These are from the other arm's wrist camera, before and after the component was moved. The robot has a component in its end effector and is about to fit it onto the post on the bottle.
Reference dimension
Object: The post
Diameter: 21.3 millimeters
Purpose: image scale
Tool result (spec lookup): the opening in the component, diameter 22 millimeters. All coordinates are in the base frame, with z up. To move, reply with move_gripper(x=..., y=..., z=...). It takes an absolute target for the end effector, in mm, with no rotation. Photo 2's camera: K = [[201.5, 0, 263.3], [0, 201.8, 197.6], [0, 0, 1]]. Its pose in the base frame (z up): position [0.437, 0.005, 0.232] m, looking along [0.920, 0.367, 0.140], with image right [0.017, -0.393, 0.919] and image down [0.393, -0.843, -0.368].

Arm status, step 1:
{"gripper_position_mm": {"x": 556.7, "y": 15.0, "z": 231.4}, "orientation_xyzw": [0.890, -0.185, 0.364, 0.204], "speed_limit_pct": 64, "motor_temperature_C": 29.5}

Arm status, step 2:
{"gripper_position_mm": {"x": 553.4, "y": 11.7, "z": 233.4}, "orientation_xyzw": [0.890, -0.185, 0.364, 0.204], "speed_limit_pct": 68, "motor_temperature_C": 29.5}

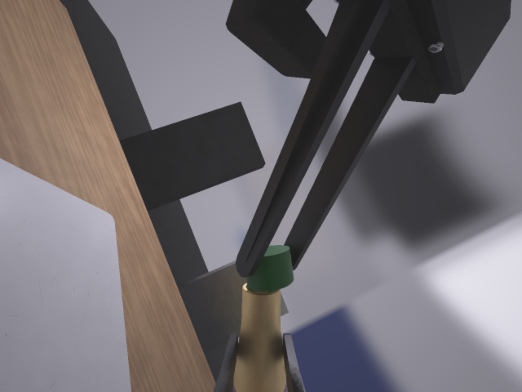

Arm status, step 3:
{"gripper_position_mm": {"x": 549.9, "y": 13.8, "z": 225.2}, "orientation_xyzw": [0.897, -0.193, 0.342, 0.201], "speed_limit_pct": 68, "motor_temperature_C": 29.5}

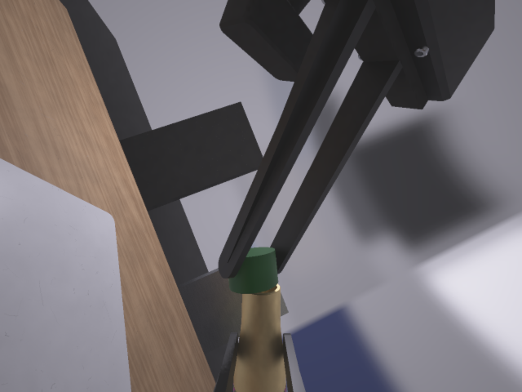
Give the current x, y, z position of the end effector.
{"x": 549.9, "y": 13.8, "z": 225.2}
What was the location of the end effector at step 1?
{"x": 556.7, "y": 15.0, "z": 231.4}
